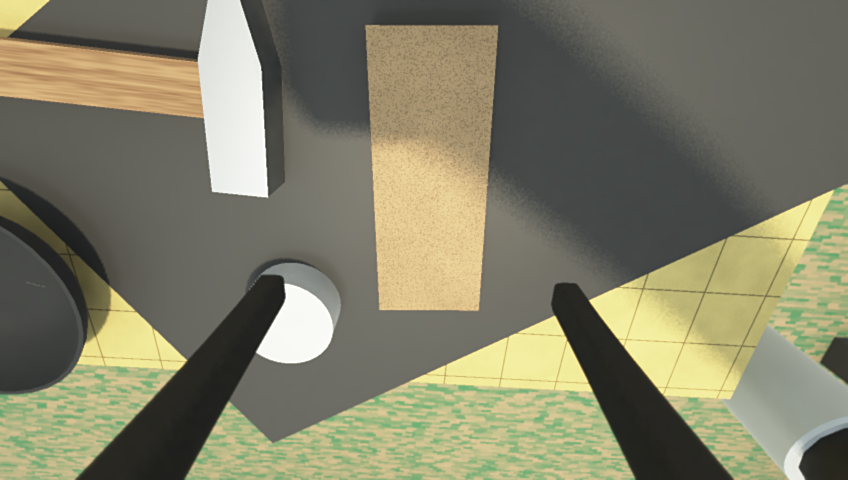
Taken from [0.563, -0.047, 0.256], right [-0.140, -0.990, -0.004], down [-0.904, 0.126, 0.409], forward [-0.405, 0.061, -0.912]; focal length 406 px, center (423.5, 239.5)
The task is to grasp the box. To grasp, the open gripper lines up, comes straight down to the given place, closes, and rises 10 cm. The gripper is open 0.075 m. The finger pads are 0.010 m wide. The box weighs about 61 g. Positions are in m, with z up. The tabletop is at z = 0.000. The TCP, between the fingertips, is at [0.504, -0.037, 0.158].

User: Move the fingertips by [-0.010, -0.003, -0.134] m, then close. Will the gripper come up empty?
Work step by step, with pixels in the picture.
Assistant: Open fingertips: [367, 184] and [493, 188]
Their height above the table: 0.024 m
Way in: clear.
Between the pads: nothing. They close 0.004 m short of it.
Answer: Yes.

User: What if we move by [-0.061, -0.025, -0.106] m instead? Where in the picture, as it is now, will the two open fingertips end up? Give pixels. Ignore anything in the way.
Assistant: [416, 278] and [546, 281]

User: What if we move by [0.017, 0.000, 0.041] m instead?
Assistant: [180, 326] and [619, 337]
